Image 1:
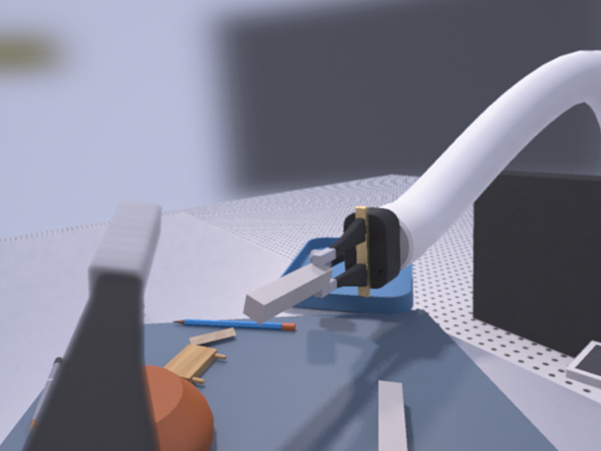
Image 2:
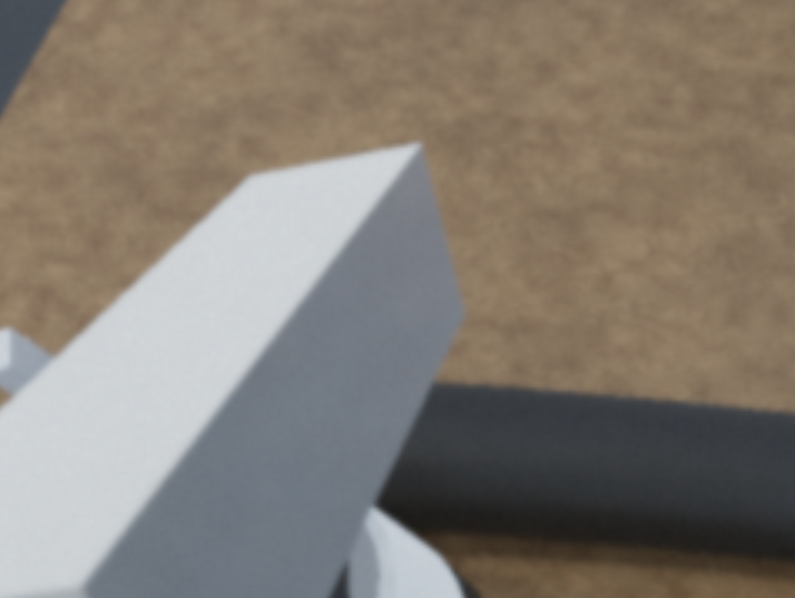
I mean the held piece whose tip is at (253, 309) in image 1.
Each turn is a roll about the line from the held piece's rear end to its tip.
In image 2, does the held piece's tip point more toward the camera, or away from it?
away
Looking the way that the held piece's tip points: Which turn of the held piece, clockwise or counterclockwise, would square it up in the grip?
clockwise
